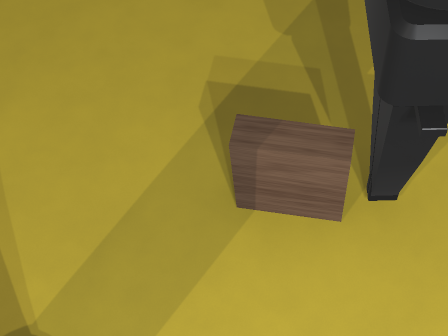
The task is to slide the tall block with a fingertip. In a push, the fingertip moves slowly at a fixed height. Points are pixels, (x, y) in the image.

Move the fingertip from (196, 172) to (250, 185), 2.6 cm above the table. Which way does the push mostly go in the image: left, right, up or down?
right

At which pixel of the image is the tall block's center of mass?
(291, 171)

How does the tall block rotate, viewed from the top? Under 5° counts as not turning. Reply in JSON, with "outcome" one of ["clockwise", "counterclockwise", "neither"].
{"outcome": "counterclockwise"}
